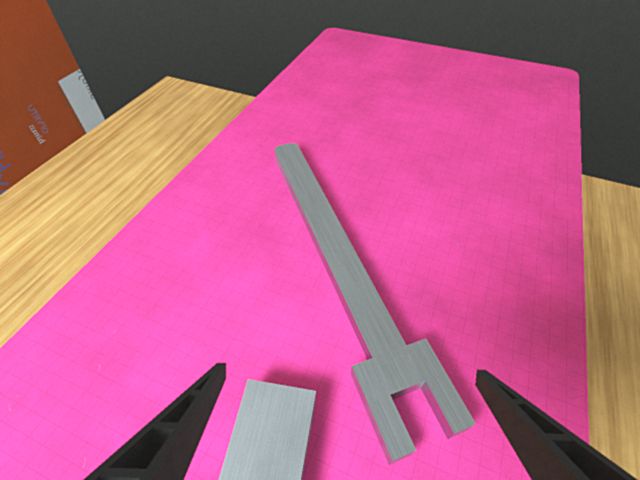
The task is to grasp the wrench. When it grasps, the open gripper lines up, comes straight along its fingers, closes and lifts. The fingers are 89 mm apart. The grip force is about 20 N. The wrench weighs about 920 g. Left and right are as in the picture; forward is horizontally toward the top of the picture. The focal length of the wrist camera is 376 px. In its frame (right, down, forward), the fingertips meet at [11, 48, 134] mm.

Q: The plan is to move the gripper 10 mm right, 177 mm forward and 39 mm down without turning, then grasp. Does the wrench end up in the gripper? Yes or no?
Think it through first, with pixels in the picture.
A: Open fingertips: [287, 152] and [408, 155]
Their height above the table: 77 mm
Way in: clear.
Between the pads: nothing. They close 78 mm to the side of it.
Answer: No
